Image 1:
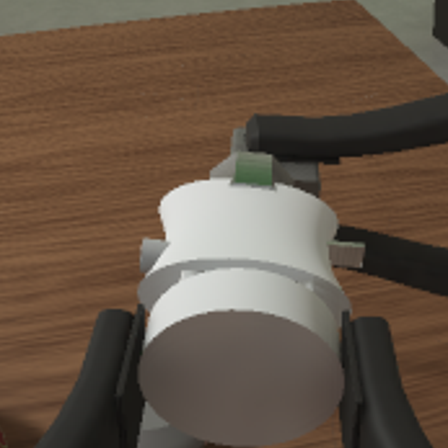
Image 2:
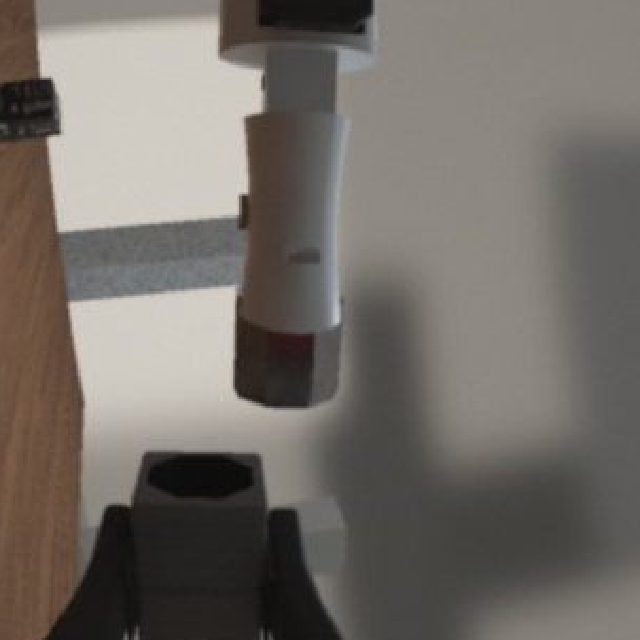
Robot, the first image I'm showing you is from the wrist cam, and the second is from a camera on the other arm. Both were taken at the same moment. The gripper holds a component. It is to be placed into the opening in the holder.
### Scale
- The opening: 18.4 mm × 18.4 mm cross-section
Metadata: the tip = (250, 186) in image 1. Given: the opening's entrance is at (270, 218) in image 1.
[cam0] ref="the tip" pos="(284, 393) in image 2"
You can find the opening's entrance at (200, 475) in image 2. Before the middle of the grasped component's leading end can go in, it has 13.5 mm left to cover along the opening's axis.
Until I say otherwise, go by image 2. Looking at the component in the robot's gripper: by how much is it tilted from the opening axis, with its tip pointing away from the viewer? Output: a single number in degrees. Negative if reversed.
0

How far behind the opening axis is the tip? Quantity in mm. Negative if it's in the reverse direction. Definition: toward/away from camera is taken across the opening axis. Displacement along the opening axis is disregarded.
6

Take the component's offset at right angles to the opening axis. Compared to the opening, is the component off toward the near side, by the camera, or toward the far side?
Toward the far side, 6 mm.
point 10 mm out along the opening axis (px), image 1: (270, 238)
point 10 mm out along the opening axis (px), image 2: (201, 422)
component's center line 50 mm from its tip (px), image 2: (295, 105)
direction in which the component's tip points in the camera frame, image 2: [-0.03, 0.98, 0.21]
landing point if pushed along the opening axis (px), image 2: (280, 463)
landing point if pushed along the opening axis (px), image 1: (251, 162)
